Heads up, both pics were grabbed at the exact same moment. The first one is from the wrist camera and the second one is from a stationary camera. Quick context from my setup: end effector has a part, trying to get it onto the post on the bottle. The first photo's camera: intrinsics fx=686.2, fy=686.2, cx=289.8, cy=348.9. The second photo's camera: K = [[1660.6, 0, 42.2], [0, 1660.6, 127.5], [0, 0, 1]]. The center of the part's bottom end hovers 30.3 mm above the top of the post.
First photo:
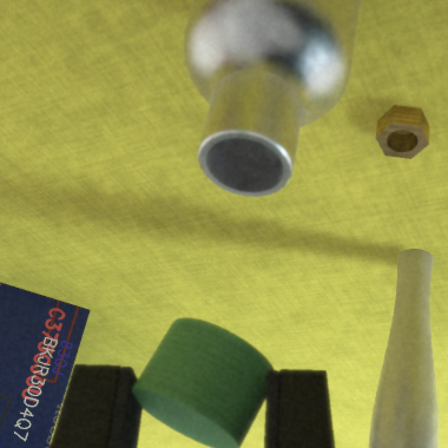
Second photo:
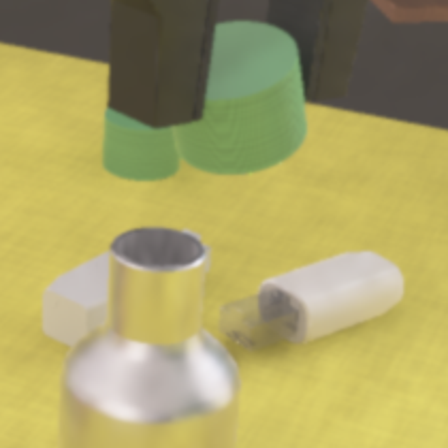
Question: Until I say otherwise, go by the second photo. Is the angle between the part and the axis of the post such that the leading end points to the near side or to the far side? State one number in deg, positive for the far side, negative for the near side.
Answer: 14
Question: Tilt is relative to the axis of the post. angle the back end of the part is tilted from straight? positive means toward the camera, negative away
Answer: +14°
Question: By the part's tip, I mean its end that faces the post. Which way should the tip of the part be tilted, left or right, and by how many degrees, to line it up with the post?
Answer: Left, 11 degrees
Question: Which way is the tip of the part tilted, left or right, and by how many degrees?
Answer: Right, 11 degrees
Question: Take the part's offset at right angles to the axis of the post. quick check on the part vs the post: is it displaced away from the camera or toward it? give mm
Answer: toward the camera, 14.0 mm
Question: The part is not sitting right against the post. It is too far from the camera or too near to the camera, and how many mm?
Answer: Too near to the camera, by 14.0 mm.
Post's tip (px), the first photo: (244, 166)
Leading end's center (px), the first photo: (224, 351)
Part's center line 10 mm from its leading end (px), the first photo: (200, 394)
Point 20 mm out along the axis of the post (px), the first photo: (226, 252)
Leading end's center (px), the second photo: (241, 135)
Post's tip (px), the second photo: (158, 247)
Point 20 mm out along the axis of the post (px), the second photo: (163, 151)
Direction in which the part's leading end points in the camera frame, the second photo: [0.20, 0.80, 0.57]
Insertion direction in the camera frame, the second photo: [-0.03, 0.92, 0.39]
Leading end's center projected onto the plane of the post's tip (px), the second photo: (228, 287)
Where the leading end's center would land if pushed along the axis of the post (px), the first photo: (248, 227)
